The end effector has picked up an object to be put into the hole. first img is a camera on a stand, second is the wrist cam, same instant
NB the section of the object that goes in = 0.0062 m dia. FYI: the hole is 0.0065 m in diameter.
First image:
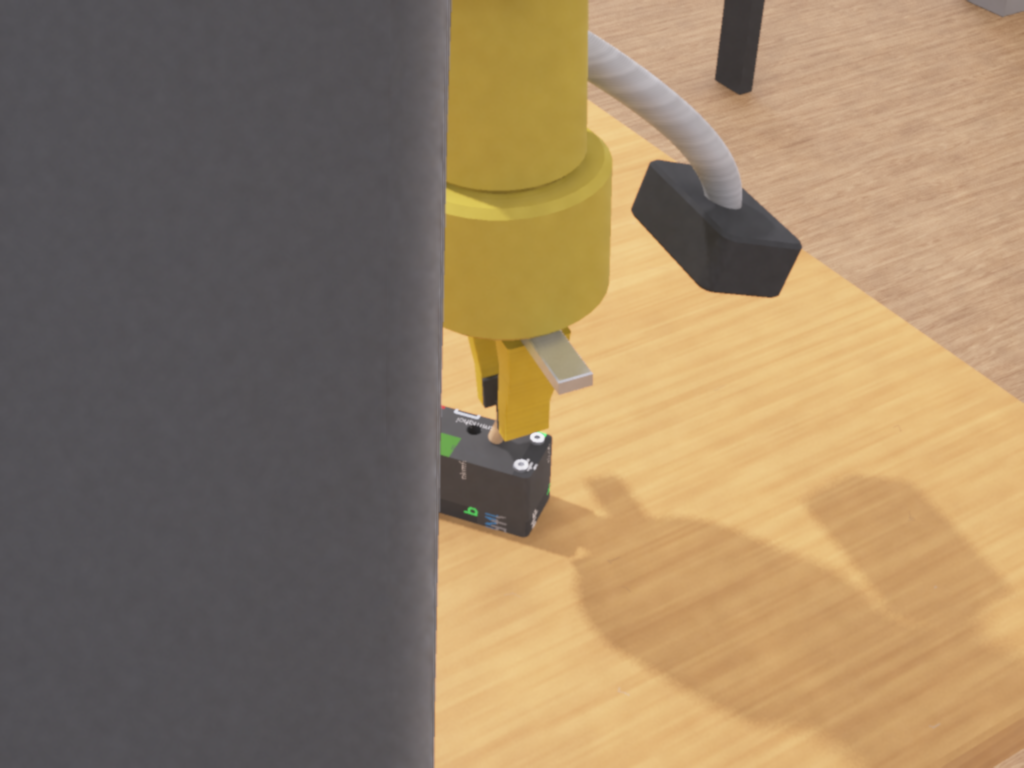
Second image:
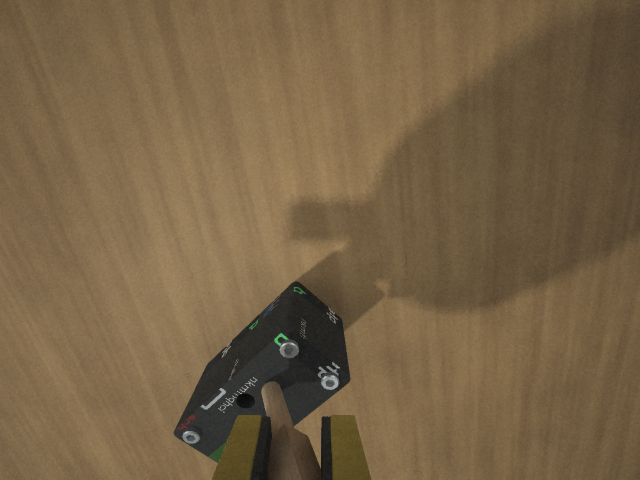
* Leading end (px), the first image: [495, 437]
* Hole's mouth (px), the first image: [474, 429]
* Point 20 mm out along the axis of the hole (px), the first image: [474, 392]
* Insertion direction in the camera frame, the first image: [-0.02, 0.78, 0.62]
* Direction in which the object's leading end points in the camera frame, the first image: [-0.29, 0.58, 0.76]
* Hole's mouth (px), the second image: [245, 401]
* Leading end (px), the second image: [270, 390]
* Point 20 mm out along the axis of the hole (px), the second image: [228, 461]
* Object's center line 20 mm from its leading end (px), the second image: [284, 436]
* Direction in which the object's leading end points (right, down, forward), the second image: [-0.32, -0.15, 0.94]
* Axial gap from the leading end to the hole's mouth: 1.3 mm
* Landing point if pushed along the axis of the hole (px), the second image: [271, 387]
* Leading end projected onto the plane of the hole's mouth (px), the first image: [495, 439]
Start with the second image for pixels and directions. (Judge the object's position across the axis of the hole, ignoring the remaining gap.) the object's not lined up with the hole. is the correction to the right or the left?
to the left
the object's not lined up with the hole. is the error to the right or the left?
to the right
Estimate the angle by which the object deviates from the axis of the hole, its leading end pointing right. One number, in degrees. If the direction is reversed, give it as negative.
-16
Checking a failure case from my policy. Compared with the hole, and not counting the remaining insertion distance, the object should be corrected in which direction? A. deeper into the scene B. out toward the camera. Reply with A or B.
A
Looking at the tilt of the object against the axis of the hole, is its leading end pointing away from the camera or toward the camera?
Away
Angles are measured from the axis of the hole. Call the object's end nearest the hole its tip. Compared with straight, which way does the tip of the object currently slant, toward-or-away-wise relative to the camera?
Away from the camera
